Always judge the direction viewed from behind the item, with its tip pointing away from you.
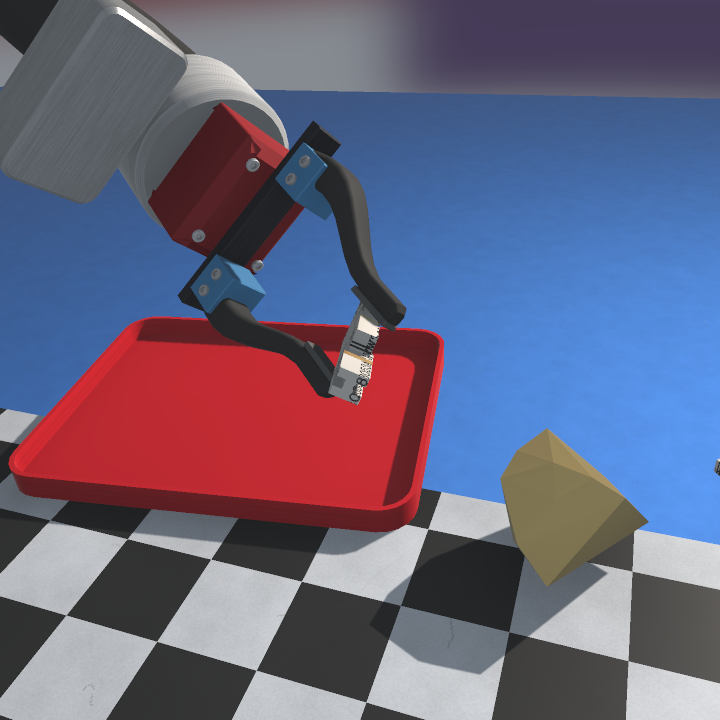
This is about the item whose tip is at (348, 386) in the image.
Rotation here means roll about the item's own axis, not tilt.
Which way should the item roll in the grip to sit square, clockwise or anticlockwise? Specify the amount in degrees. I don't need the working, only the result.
anticlockwise, 16.6°
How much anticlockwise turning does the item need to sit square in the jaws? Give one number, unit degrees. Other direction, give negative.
16.6
